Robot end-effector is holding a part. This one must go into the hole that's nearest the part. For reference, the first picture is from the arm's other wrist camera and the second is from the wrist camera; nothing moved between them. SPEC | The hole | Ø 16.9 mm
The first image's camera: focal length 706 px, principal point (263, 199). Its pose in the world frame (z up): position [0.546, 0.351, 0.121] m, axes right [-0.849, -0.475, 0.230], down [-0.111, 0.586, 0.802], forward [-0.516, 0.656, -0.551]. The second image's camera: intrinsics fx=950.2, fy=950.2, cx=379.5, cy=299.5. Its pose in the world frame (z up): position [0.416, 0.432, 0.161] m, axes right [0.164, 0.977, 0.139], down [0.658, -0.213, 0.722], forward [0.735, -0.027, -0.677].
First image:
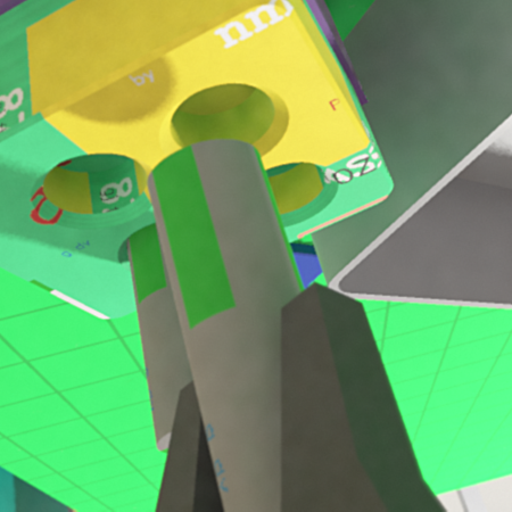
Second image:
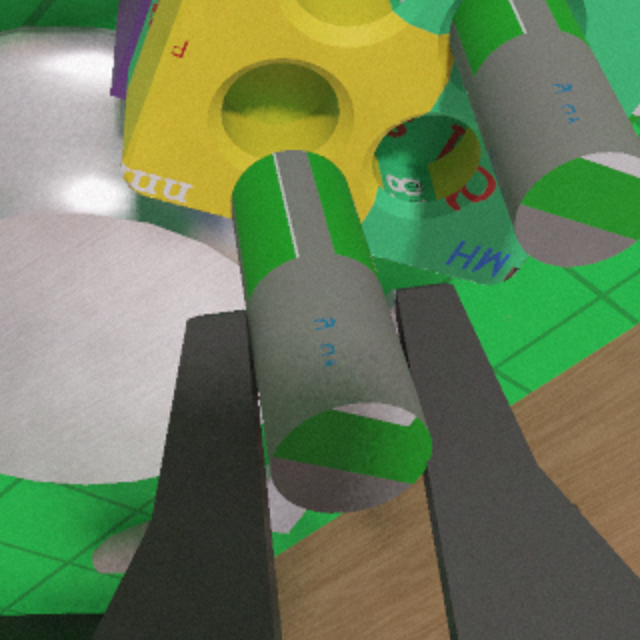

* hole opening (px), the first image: (225, 130)
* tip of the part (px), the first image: (205, 172)
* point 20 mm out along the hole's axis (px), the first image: (253, 236)
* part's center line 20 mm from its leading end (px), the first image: (241, 301)
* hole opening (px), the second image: (281, 122)
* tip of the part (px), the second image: (291, 202)
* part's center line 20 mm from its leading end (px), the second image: (312, 292)
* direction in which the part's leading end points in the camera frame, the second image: [-0.20, -0.63, 0.75]
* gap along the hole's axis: 10.2 mm
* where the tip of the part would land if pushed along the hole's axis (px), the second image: (285, 156)
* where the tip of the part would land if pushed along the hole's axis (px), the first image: (192, 120)
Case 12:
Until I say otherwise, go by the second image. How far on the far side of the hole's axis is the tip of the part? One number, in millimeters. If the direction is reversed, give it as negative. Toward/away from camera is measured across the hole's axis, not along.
6.2
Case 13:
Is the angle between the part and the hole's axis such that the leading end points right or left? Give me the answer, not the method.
left
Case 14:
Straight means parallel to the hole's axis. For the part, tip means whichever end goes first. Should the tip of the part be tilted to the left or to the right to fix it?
The tip should be tilted to the right.
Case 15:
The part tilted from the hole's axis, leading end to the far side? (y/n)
yes
